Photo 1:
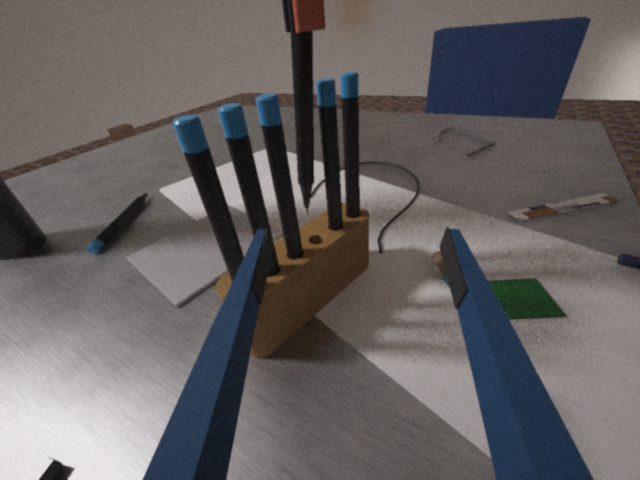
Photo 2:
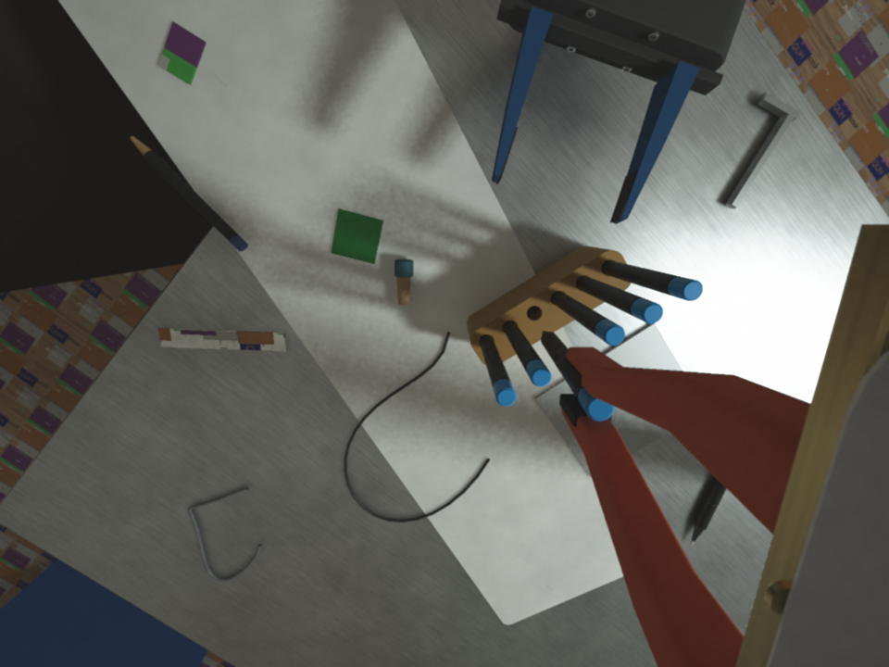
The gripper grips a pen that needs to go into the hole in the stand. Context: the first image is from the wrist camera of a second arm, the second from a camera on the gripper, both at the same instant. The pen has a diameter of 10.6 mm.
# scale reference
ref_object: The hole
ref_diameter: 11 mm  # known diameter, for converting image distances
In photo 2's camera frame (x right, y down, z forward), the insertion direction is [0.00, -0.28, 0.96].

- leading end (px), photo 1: [307, 214]
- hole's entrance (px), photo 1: [316, 239]
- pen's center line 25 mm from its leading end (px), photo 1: [306, 182]
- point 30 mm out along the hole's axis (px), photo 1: [312, 201]
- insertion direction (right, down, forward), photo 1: [0.09, 0.80, 0.59]
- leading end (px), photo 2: [542, 331]
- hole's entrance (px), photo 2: [534, 313]
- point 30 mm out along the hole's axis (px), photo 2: [544, 323]
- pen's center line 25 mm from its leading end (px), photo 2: [549, 339]
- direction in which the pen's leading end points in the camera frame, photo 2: [0.08, -0.22, 0.97]
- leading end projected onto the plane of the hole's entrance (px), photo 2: [537, 325]
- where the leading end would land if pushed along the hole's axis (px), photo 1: [309, 233]
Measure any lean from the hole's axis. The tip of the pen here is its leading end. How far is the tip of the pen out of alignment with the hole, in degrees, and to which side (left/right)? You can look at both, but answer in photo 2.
5 degrees, right
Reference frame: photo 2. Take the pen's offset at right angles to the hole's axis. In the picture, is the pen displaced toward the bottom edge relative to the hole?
Yes
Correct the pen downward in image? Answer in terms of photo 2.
No
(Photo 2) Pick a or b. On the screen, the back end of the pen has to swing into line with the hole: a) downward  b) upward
a
